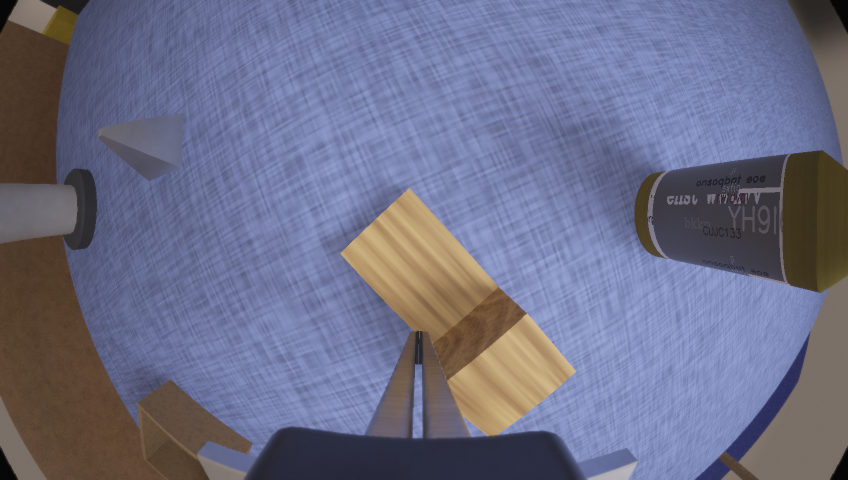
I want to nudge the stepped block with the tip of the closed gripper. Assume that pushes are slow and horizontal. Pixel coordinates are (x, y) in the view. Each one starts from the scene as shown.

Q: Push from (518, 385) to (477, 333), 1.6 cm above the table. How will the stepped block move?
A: It slides along with almost no turn.

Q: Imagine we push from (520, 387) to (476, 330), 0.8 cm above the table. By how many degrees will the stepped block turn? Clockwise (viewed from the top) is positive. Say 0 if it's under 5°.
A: 0

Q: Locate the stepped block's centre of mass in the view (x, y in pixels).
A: (472, 329)

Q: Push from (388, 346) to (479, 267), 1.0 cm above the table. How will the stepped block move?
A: It slides, and turns clockwise by about 50° (seen from above).

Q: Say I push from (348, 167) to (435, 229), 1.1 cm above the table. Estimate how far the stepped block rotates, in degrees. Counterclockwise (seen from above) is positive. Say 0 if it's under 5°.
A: -9

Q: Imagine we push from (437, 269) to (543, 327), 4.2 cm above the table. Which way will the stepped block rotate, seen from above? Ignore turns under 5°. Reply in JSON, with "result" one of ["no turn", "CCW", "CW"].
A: {"result": "CW"}

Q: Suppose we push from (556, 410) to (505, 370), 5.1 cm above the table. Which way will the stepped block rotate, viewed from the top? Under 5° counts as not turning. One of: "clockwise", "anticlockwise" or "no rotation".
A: no rotation

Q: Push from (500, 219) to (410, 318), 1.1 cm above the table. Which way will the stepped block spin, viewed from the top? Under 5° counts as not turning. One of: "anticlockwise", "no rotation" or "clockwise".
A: anticlockwise

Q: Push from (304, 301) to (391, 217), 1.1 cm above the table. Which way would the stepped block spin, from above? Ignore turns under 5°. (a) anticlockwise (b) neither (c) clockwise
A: c

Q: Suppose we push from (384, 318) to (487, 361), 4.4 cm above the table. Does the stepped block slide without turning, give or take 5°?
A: No
